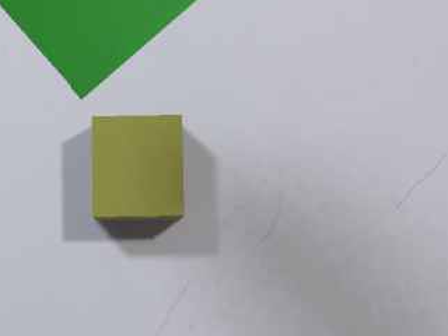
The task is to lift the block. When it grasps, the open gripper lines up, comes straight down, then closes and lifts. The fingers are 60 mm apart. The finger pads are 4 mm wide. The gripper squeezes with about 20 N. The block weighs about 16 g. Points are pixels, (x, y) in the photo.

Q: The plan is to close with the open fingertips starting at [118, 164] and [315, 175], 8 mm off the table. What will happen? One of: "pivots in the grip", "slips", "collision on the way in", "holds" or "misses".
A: collision on the way in
